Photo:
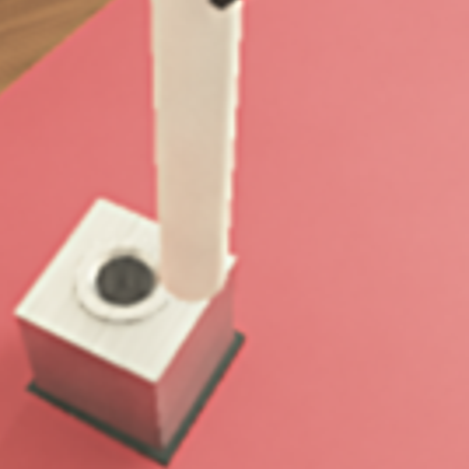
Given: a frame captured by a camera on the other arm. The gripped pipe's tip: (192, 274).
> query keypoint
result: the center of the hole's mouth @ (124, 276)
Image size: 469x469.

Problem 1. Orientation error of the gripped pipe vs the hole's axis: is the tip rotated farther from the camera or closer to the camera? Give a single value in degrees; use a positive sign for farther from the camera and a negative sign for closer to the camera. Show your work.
If it were straight, the gripped pipe would be seen about 34° from end-on
It's seen about 32° from end-on
Its rear end leans 34 - 32 = 2° closer to the camera, so its tip points farther from the camera
So: 2
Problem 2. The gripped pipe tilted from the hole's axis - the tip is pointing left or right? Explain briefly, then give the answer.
Tip at (192, 274)
50 mm back along its center line: (194, 150)
If it were straight, that would be at (186, 144)
The difference has a component of 7.3 px right
At about 4.68 px/mm, that's 7.3 / 4.68 = 1.6 mm
Its rear end leans asin(1.6 / 50) = 2° that way, so its tip points left
So: Left
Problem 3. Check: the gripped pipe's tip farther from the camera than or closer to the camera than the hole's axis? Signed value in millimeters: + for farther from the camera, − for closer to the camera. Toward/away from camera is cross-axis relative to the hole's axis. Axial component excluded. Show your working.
Tip at (192, 274), hole at (124, 276)
Gap along the axis ≈ 26.4 mm
Pushed straight in, it lands at (195, 328)
Its miss has a component of 58.5 px closer to the camera
Scale that way ≈ 3.09 px/mm
Offset = 58.5 / 3.09 = 18.9 mm
So: -18.9
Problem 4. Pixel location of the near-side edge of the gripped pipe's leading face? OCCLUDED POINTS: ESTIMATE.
(195, 302)
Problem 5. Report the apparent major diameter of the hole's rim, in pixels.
61 px
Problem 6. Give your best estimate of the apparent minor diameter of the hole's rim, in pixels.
50 px
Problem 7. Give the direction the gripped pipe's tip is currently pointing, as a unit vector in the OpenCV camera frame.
[0.05, 0.56, 0.83]
